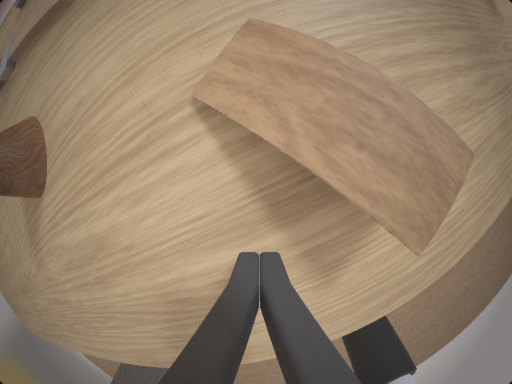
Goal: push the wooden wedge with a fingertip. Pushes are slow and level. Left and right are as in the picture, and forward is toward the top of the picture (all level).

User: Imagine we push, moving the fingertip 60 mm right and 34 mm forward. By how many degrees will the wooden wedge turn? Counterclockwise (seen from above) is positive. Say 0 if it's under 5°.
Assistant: 31

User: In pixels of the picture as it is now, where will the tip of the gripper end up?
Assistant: (401, 187)

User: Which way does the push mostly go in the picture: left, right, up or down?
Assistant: right

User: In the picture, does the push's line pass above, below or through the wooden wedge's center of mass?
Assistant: Below it
